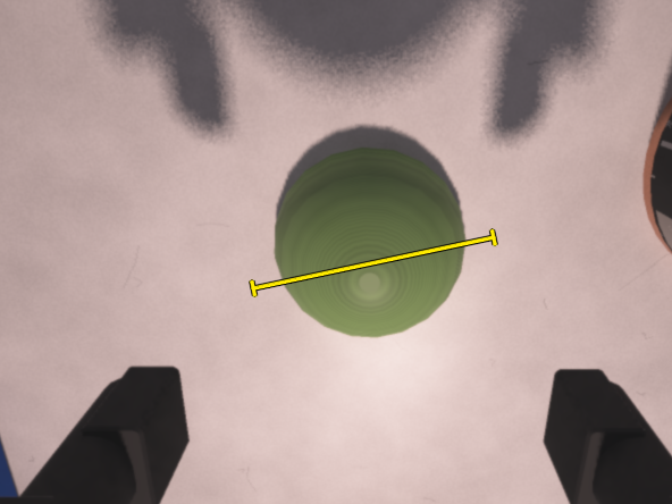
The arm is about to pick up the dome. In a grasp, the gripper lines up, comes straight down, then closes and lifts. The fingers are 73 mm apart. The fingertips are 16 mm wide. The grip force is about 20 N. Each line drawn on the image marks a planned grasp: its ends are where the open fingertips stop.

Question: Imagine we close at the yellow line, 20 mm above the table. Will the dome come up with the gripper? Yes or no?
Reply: No
